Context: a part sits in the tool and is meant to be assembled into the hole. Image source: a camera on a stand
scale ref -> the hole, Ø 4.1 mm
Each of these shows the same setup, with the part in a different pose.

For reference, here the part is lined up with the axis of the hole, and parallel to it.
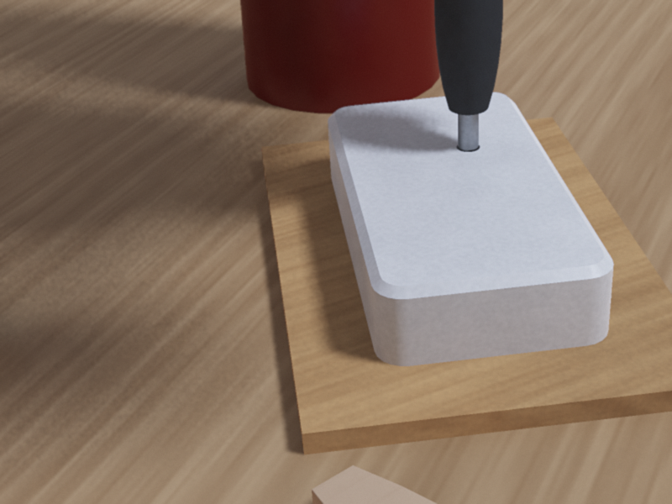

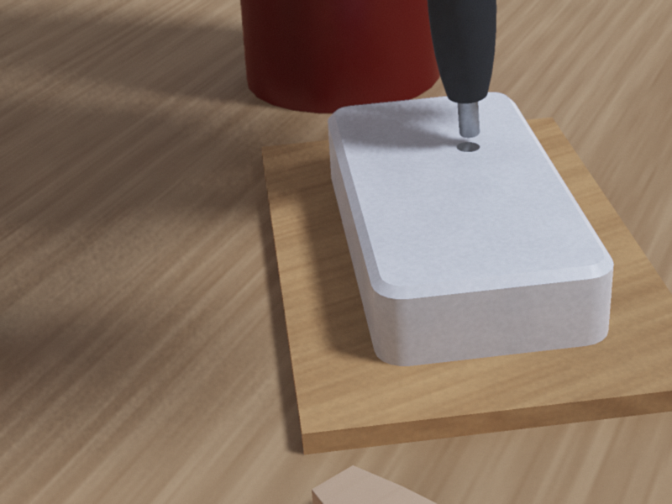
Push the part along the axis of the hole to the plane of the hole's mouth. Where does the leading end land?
(469, 144)

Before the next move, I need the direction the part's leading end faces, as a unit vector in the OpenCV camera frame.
[0.12, 0.83, 0.54]

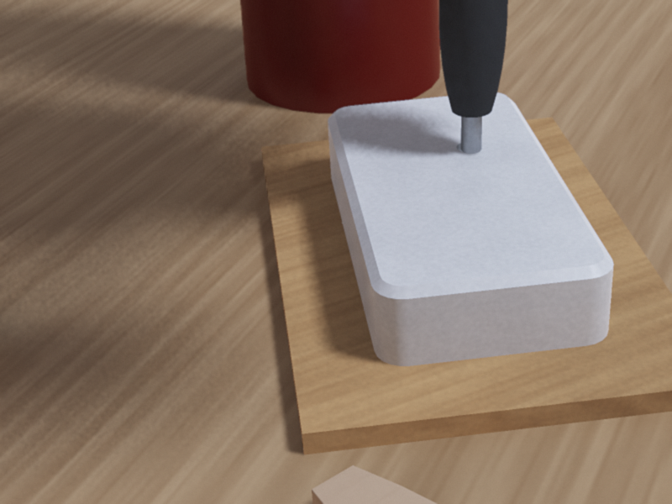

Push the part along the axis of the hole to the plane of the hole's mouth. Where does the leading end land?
(471, 150)

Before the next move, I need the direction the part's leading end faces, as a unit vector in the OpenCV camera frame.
[0.05, 0.87, 0.50]

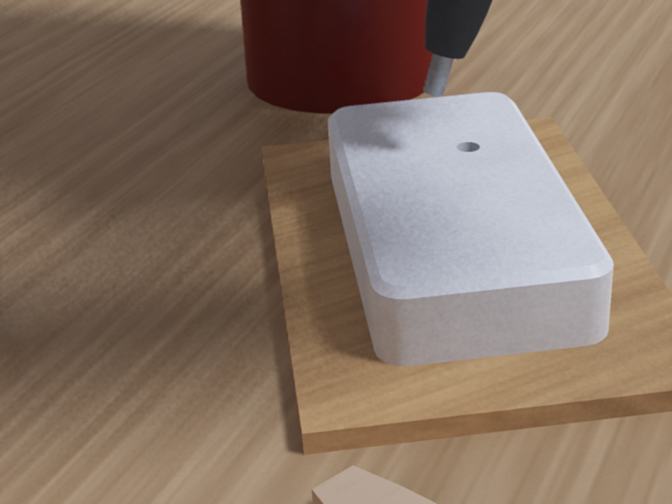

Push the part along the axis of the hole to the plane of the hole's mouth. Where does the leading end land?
(434, 151)

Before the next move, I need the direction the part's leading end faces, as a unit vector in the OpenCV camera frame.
[-0.22, 0.87, 0.45]

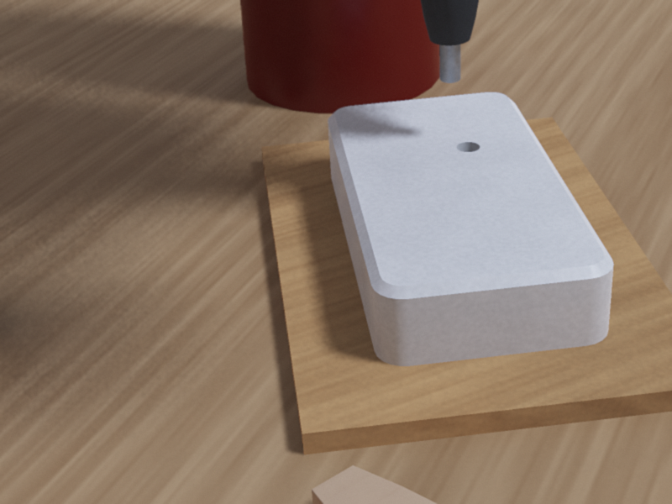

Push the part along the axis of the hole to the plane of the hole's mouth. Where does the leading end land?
(450, 137)

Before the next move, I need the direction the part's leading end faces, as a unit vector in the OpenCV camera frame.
[0.06, 0.86, 0.51]

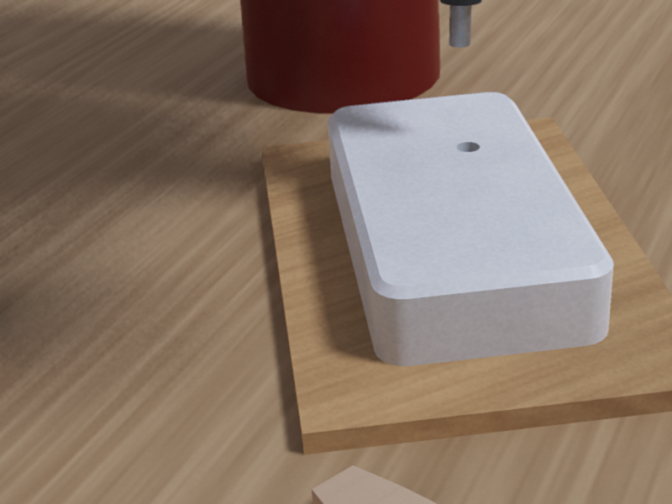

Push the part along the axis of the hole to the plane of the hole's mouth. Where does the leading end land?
(459, 138)

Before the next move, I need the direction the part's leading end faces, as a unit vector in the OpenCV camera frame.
[0.02, 0.91, 0.42]
